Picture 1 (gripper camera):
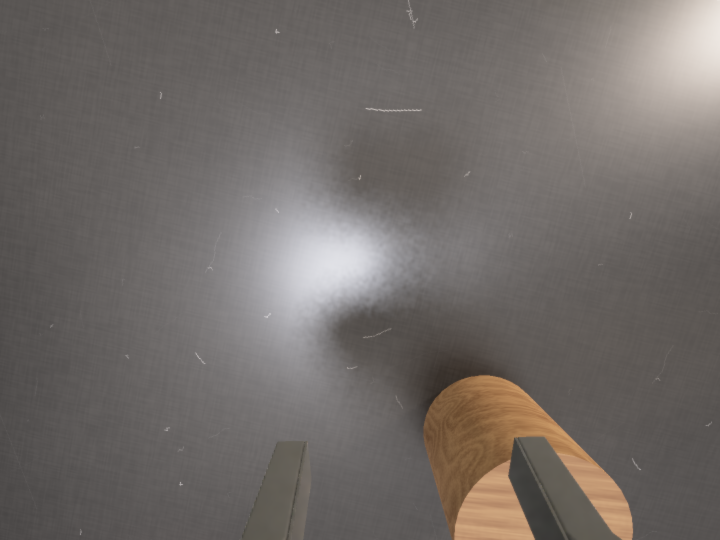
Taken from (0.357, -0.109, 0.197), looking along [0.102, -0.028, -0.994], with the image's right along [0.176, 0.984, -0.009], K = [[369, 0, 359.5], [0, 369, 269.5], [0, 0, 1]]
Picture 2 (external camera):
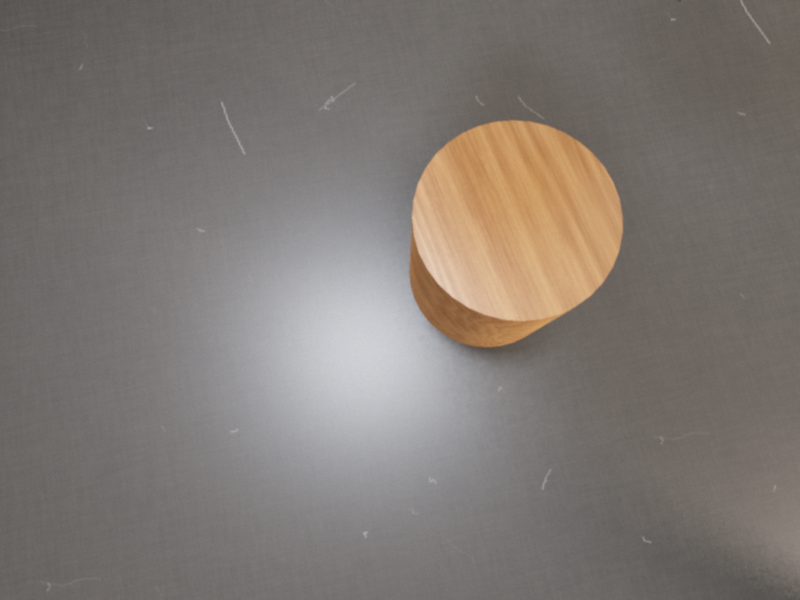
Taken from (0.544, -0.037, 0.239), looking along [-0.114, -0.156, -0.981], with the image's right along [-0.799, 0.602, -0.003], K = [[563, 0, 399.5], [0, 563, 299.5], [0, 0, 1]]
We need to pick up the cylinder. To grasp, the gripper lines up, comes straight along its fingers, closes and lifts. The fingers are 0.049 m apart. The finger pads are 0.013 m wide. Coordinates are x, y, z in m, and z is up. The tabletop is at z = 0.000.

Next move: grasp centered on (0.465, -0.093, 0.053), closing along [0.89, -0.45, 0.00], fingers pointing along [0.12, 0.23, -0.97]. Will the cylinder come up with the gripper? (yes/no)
no
